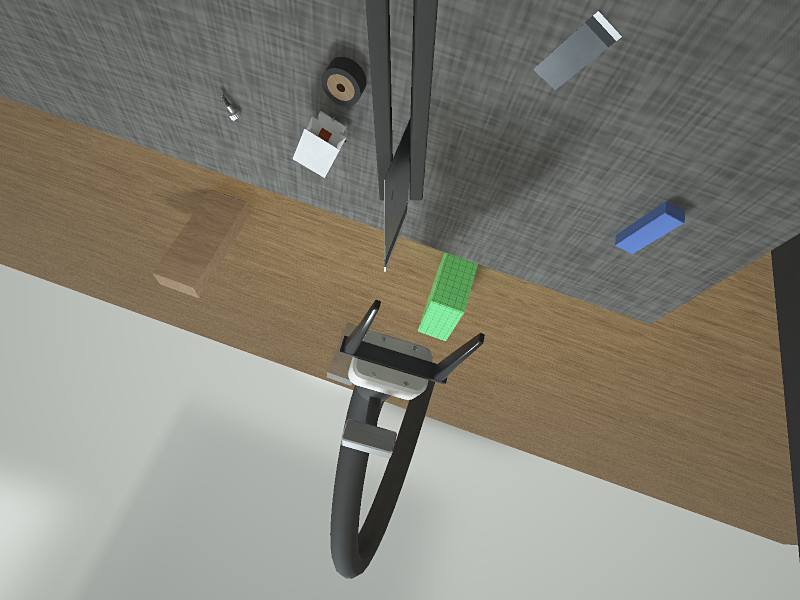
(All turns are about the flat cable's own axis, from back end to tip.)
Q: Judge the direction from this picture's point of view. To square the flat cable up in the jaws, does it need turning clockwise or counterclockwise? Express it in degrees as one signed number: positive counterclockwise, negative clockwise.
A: 19
